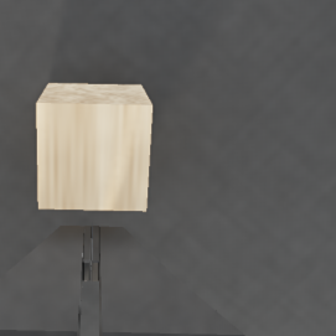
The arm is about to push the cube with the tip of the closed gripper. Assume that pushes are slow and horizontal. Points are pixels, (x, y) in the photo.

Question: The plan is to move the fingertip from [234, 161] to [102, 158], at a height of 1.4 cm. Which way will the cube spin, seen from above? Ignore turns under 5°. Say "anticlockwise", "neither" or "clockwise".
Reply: clockwise

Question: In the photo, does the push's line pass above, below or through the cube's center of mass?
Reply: Below it
